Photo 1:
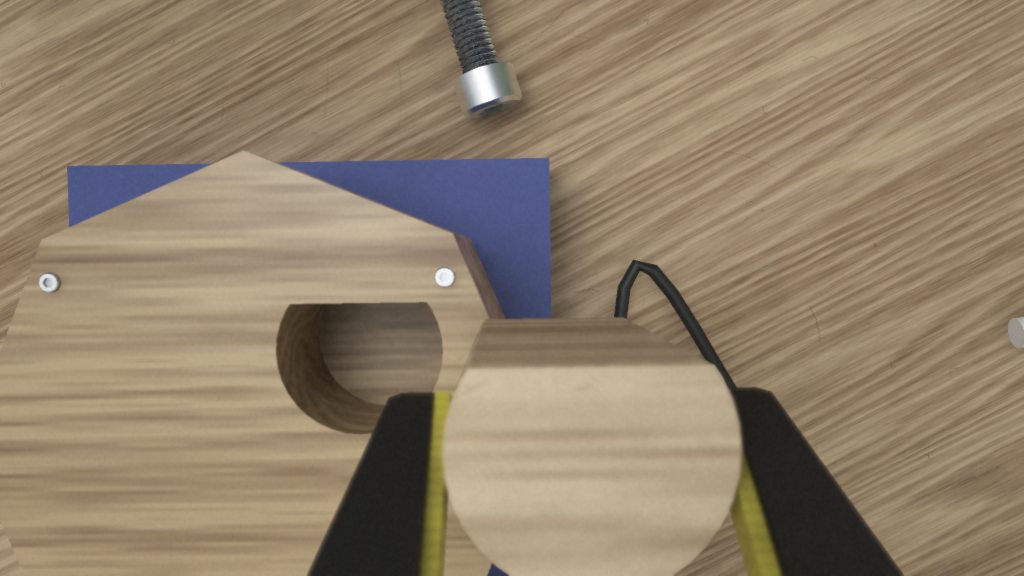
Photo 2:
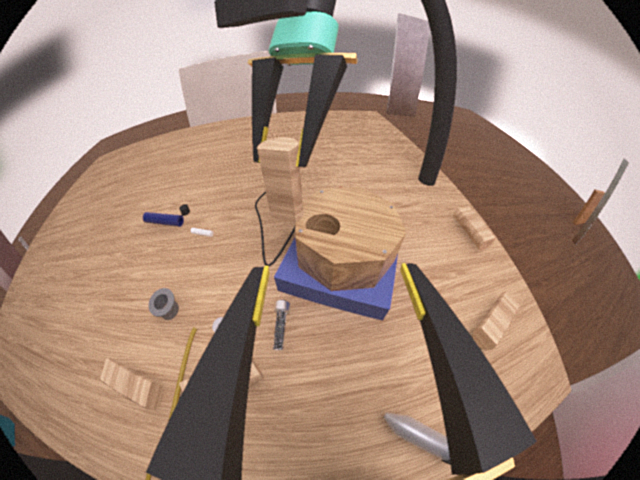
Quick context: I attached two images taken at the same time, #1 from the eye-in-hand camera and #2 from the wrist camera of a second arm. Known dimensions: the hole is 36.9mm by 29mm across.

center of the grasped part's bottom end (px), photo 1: (554, 366)
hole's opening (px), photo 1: (359, 351)
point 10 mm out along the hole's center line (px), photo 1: (349, 356)
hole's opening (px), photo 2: (323, 225)
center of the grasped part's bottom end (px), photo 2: (287, 214)
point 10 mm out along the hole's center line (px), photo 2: (323, 218)
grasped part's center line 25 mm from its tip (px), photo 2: (284, 195)
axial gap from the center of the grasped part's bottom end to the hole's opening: 0.8 mm
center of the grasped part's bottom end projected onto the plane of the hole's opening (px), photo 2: (287, 214)
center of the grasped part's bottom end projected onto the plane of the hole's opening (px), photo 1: (554, 365)
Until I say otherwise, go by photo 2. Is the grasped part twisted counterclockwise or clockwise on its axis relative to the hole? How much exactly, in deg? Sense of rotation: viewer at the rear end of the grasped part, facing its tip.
0°
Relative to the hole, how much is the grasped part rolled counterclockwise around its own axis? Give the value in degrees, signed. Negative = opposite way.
0
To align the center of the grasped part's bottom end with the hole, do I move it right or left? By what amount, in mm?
38.2 mm right
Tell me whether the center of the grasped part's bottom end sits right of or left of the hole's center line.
left
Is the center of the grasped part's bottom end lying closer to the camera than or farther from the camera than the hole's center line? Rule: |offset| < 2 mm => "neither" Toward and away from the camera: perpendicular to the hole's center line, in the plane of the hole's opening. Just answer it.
farther
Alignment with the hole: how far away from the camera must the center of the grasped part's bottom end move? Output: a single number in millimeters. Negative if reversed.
-19.7
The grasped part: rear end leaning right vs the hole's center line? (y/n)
no
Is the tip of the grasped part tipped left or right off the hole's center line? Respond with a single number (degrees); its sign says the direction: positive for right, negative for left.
2
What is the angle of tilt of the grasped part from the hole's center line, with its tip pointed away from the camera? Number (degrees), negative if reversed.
-1
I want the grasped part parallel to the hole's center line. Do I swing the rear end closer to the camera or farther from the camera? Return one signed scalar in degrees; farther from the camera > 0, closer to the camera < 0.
-1
